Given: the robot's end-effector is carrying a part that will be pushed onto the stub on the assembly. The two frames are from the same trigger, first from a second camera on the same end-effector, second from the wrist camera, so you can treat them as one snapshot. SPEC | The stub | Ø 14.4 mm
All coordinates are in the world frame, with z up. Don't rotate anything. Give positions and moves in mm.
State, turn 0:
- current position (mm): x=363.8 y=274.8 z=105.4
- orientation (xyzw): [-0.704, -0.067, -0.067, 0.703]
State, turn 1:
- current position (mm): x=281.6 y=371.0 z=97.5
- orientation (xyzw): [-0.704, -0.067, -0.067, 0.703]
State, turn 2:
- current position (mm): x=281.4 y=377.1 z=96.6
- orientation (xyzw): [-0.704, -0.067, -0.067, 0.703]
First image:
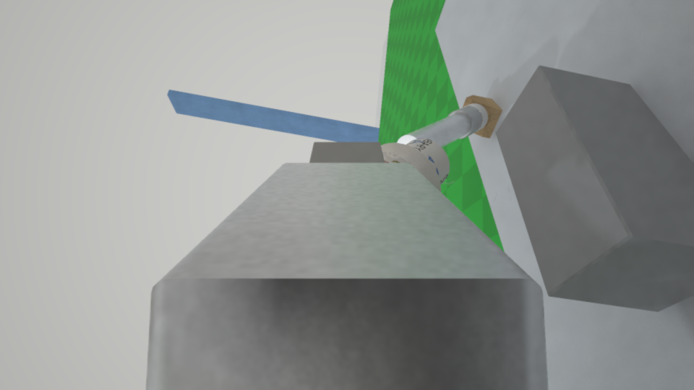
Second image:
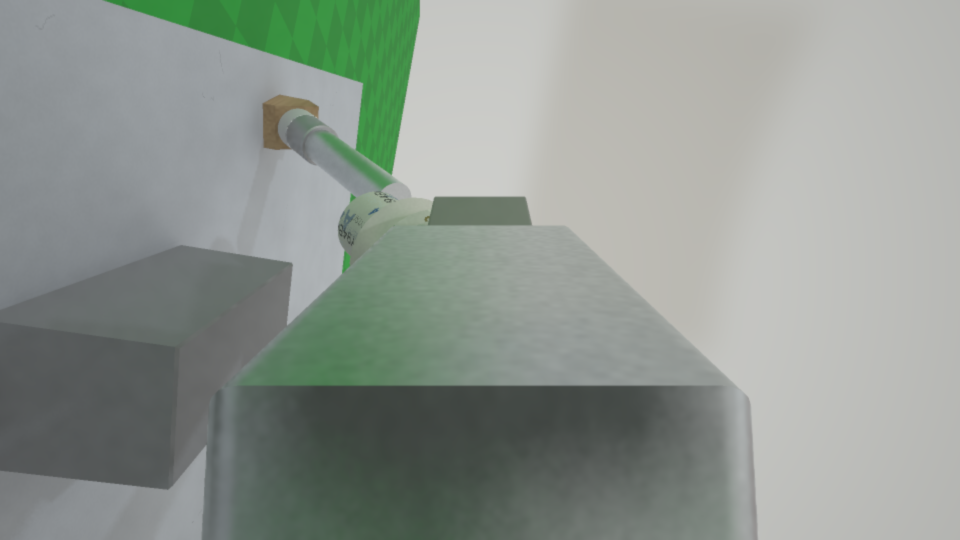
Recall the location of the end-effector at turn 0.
x=363.8 y=274.8 z=105.4
